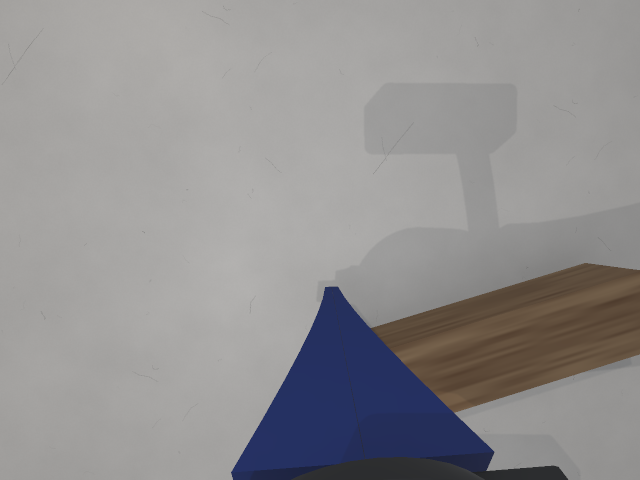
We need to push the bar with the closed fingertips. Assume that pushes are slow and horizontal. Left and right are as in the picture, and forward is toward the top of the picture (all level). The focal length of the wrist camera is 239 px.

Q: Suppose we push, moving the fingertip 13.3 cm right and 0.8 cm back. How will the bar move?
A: It slides, and turns clockwise by about 10° (seen from above).
